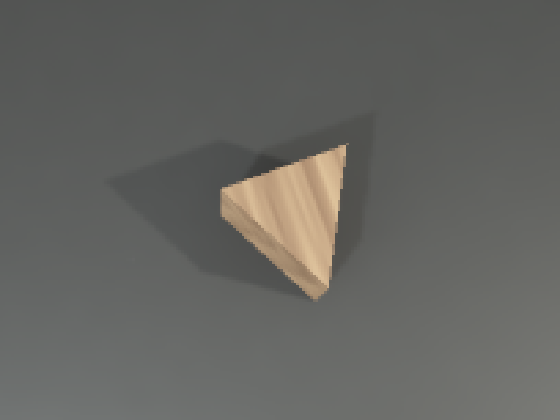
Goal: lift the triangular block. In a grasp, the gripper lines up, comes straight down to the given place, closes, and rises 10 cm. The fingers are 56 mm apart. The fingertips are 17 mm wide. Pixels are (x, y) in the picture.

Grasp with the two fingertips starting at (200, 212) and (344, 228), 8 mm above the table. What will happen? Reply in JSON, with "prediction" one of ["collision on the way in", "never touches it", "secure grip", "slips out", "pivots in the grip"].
{"prediction": "secure grip"}
